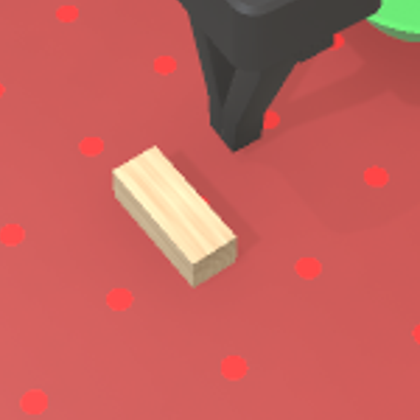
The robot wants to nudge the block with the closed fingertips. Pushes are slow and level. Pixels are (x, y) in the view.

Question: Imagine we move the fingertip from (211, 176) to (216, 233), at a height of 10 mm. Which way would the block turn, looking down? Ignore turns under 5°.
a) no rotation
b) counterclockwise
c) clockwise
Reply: c
